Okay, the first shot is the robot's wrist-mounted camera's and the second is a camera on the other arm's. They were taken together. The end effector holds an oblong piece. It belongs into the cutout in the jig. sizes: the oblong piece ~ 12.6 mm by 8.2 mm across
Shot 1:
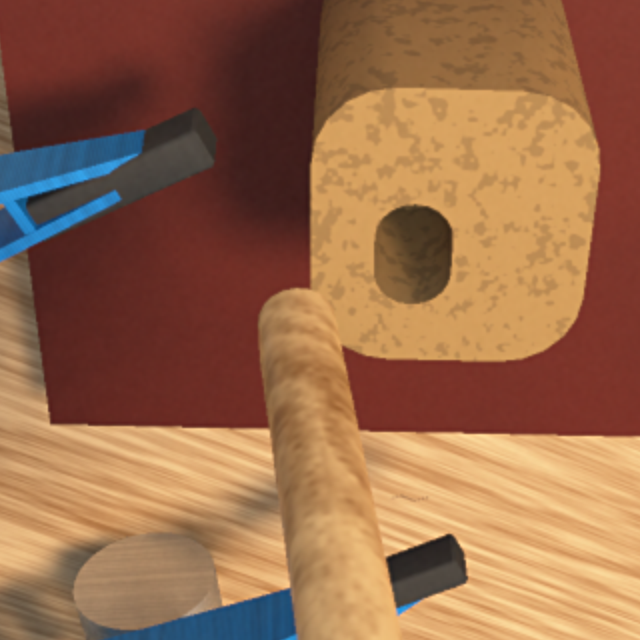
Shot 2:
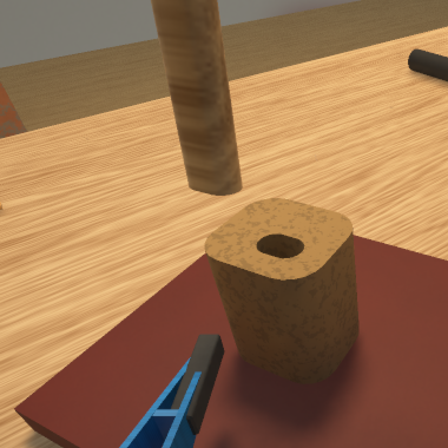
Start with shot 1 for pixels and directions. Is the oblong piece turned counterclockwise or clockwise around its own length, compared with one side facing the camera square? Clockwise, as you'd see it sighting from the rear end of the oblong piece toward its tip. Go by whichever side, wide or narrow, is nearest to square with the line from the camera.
clockwise

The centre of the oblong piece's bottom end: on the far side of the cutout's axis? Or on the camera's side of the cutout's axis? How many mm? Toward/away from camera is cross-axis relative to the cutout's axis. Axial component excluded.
3.9 mm to the camera's side

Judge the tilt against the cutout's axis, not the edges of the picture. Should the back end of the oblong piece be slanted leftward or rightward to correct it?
It should be slanted leftward.

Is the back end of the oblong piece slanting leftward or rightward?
It slants rightward.
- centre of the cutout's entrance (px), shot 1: [413, 255]
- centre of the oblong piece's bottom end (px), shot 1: [297, 338]
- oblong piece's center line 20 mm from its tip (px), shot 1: [317, 454]
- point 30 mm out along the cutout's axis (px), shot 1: [419, 402]
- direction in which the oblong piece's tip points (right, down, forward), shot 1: [-0.15, -0.63, 0.77]
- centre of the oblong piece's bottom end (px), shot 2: [215, 186]
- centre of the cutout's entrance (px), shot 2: [280, 245]
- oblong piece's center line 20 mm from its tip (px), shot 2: [199, 91]
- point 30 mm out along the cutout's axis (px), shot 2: [260, 141]
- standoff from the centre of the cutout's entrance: 24.2 mm
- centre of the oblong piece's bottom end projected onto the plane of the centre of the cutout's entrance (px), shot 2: [239, 269]
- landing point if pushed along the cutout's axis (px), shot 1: [305, 225]
